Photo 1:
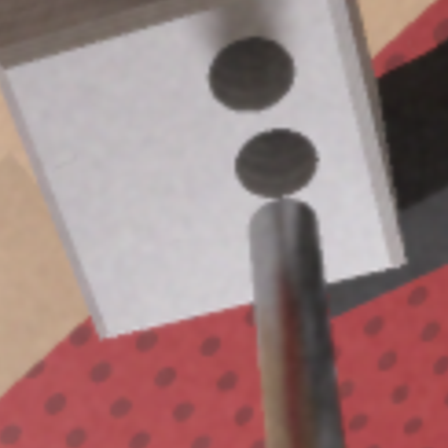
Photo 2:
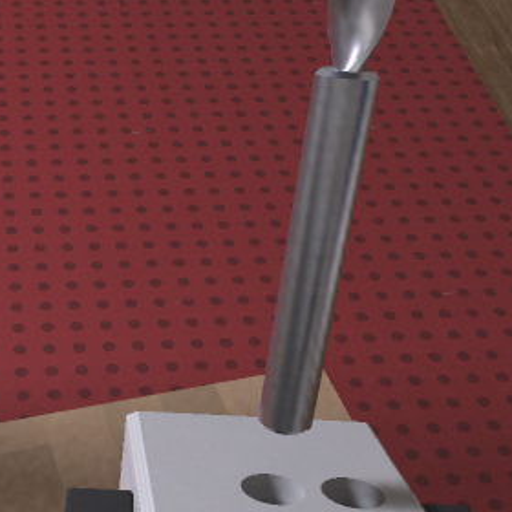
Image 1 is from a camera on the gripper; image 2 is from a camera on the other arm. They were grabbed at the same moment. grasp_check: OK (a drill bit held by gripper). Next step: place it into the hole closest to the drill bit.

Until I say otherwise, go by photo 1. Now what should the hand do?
It's lined up and straight, so push it straight in.
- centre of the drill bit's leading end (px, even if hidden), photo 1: (282, 222)
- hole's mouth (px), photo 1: (276, 164)
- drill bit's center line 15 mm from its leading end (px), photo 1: (295, 340)
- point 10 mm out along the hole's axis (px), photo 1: (284, 236)
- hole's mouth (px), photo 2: (272, 489)
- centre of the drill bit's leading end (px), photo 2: (284, 425)
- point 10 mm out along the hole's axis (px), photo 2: (286, 410)
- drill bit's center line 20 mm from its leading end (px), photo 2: (315, 249)
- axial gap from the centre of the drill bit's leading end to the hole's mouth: 8 mm
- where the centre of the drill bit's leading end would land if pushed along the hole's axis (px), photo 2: (272, 489)
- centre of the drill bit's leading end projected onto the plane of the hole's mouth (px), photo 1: (276, 164)
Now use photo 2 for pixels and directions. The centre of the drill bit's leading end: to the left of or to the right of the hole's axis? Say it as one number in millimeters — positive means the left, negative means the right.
0
